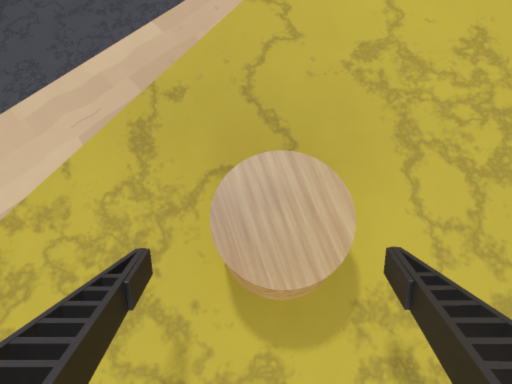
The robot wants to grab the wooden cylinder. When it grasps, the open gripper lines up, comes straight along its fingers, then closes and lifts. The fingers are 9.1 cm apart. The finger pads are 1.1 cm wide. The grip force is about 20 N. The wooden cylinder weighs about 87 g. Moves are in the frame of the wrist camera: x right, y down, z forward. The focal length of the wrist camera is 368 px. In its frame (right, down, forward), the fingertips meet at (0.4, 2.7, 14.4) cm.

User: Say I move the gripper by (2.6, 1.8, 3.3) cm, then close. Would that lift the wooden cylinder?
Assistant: No.
